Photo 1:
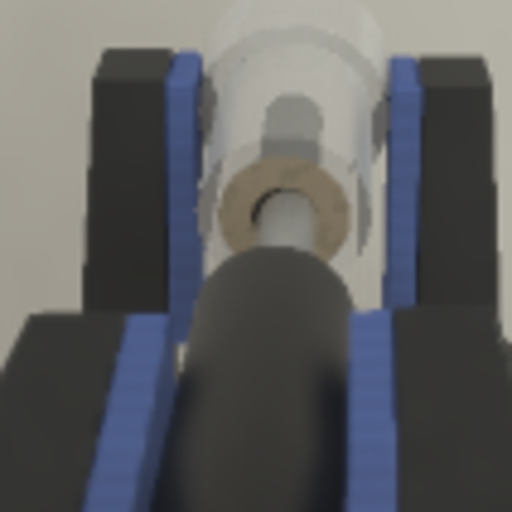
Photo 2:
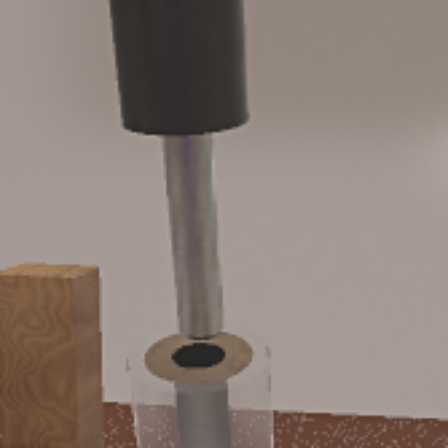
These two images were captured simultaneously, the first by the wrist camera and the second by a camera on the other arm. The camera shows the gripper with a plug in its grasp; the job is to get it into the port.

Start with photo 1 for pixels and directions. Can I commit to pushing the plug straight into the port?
Not yet. Swing the plug's rear end 4° farther from the camera, pivoting on its tip. Move the plug 1.0 mm farther from the camera. Then slide it straight in.
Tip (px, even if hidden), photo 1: (288, 214)
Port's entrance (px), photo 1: (284, 216)
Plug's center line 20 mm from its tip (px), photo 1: (273, 333)
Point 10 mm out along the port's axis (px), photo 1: (278, 281)
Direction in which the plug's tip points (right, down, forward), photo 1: [-0.03, -0.40, 0.92]
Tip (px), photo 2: (202, 333)
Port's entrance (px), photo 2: (198, 356)
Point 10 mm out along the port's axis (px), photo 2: (190, 248)
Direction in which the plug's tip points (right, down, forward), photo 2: [0.03, 0.86, 0.51]
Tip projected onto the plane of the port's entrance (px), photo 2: (203, 350)
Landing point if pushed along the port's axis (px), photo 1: (289, 204)
